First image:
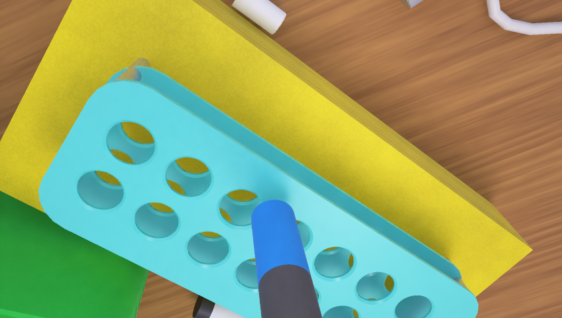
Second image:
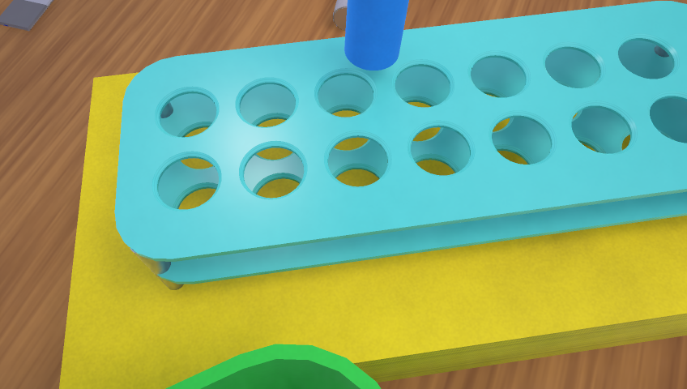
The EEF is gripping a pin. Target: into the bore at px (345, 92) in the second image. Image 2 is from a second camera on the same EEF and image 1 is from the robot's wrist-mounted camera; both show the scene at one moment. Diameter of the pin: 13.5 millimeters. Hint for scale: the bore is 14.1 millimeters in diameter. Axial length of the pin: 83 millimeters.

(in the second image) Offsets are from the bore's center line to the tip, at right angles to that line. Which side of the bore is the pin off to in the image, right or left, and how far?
Right, 6.2 mm
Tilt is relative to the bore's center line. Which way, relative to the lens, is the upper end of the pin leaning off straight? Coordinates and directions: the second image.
Away from the lens
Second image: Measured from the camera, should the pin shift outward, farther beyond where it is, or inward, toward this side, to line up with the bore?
Inward
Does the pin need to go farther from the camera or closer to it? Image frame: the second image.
Closer to the camera, by 7.8 mm.
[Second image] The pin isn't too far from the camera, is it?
Yes, it is.
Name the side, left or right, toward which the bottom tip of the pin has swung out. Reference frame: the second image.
left
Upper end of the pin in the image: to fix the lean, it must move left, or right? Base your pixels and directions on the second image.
left
